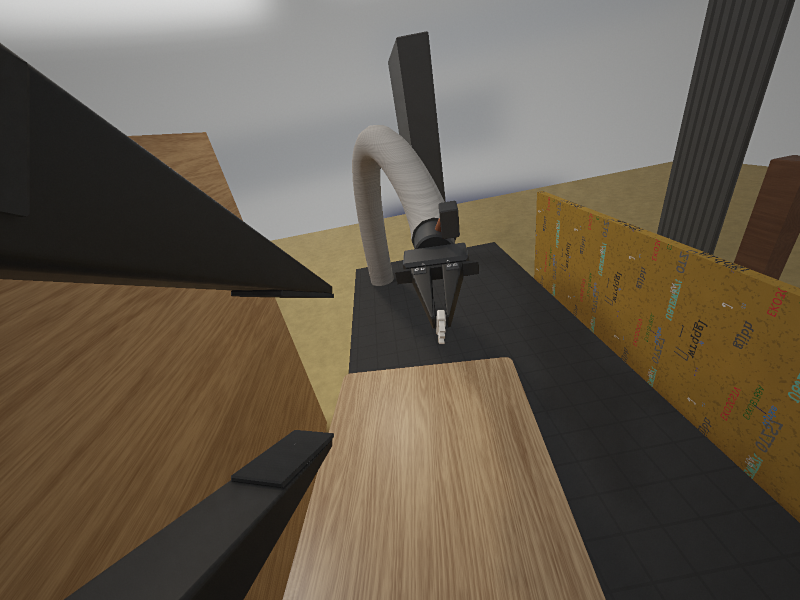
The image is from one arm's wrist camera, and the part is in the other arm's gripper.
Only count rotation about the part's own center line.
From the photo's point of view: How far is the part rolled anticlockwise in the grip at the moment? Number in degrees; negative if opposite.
-10
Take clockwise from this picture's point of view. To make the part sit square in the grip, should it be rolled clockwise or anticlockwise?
anticlockwise
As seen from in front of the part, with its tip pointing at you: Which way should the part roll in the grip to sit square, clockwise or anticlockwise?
anticlockwise
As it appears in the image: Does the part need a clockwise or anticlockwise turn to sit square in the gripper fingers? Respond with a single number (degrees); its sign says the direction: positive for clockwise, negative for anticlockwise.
-10
